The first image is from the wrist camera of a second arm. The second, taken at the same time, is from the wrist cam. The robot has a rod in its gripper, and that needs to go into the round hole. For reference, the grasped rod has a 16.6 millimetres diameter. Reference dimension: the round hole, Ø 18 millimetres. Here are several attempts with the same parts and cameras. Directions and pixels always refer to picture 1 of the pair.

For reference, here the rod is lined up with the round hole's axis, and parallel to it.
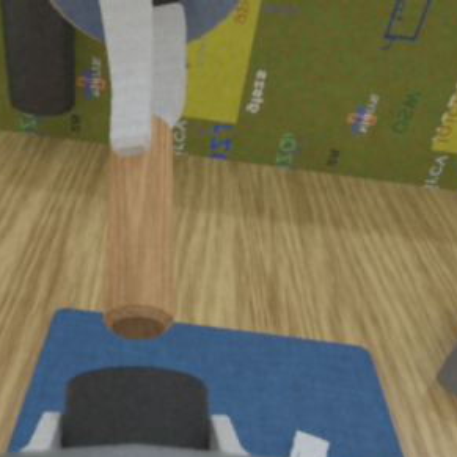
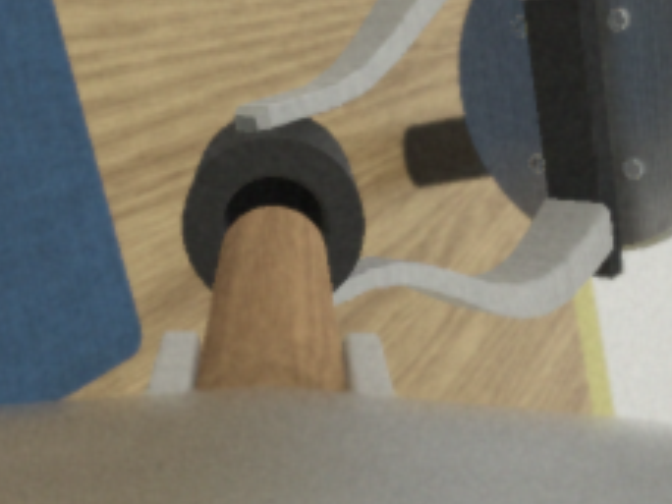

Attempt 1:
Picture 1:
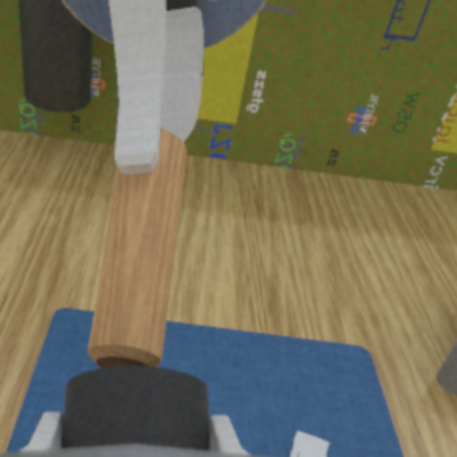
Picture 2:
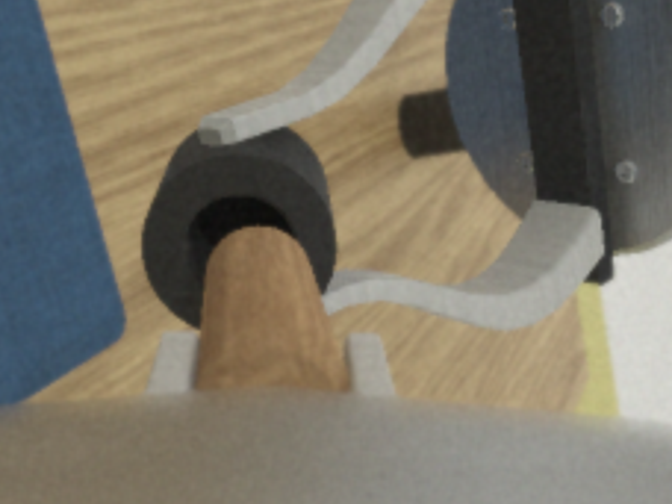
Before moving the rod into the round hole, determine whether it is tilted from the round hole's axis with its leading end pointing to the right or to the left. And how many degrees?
left, 6°
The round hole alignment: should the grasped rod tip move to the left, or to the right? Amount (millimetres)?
right, 3.2 mm
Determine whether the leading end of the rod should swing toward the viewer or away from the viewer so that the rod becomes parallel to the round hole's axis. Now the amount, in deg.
toward, 4°

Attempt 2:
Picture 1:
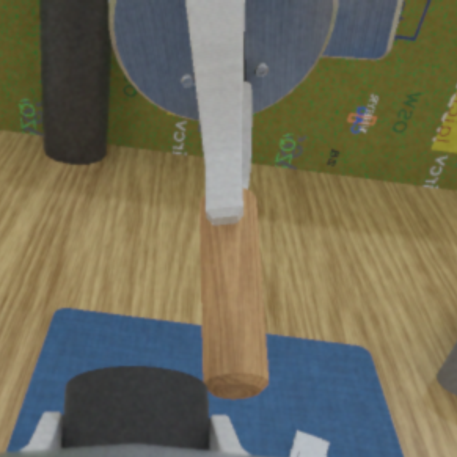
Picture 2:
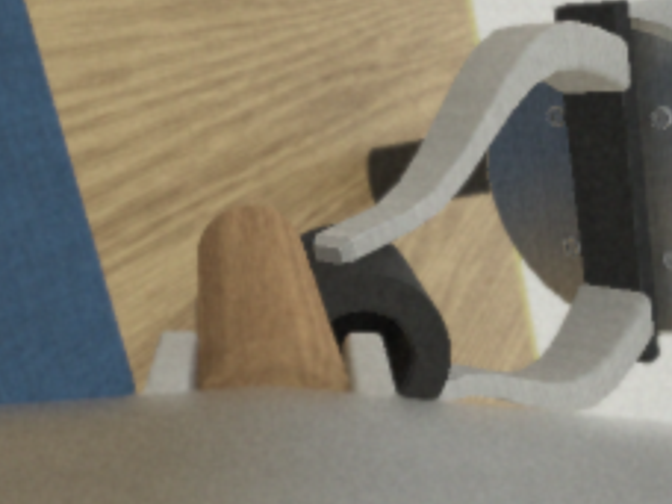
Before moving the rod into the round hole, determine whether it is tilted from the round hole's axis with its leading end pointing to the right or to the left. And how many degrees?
0°
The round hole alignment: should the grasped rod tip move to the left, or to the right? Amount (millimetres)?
left, 23.7 mm
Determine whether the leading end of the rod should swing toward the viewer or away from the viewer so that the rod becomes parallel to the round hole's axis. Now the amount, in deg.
0°

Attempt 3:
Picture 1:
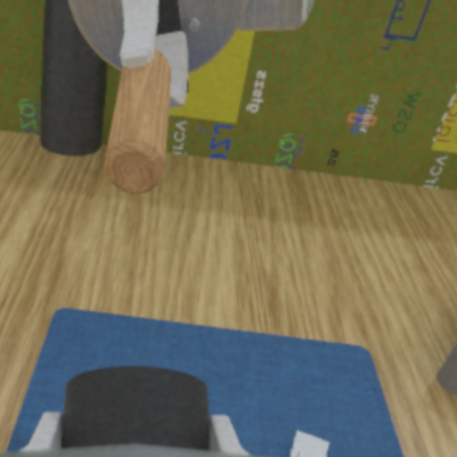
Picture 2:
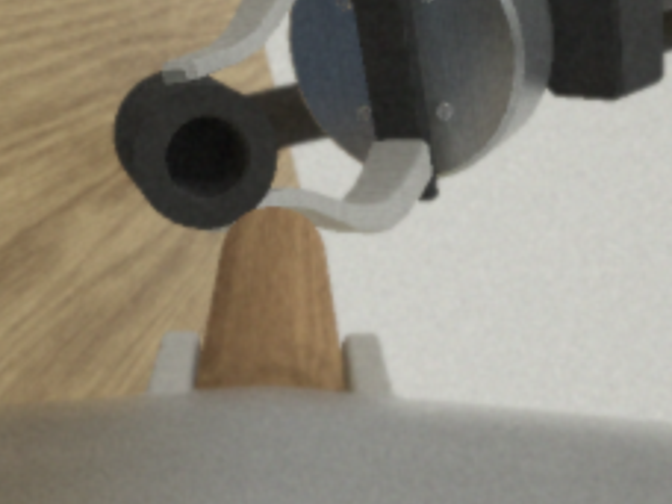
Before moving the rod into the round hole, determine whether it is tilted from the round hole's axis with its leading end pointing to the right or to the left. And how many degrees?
left, 3°
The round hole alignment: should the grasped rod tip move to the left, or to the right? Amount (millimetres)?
right, 2.0 mm
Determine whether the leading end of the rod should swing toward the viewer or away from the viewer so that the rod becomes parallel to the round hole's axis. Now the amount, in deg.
away, 16°

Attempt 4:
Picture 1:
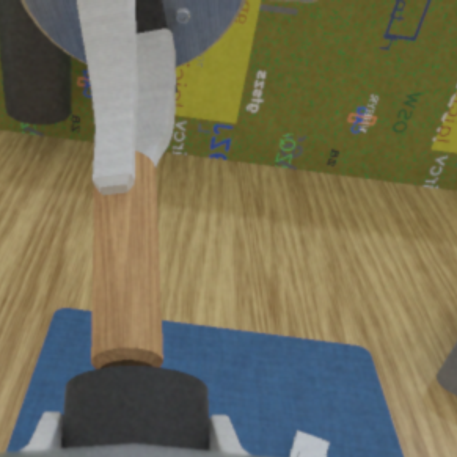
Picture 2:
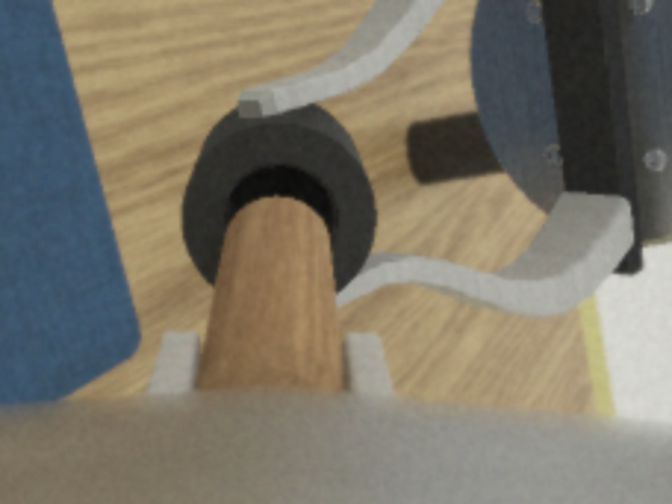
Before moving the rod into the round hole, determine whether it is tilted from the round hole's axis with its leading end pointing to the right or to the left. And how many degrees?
right, 2°
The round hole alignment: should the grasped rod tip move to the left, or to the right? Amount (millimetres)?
right, 2.3 mm
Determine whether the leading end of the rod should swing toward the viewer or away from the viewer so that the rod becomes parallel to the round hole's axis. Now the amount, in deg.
away, 1°

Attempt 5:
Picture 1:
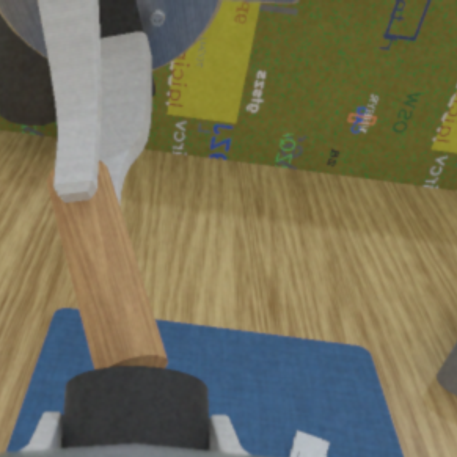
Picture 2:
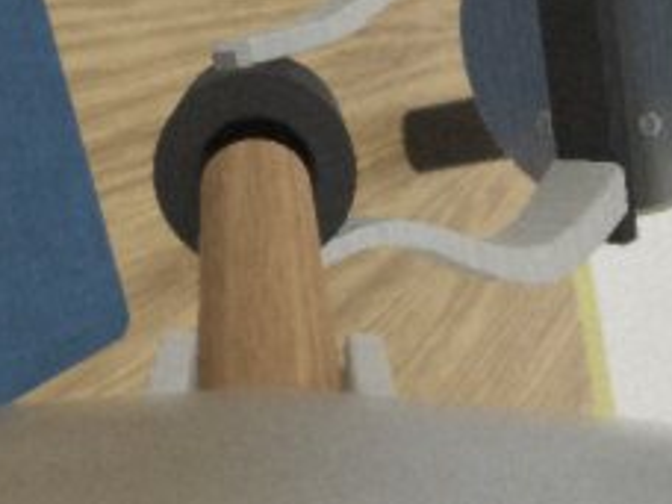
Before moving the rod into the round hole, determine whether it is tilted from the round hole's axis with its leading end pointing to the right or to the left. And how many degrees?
right, 16°
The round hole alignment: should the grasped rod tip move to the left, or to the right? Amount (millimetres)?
right, 0.4 mm
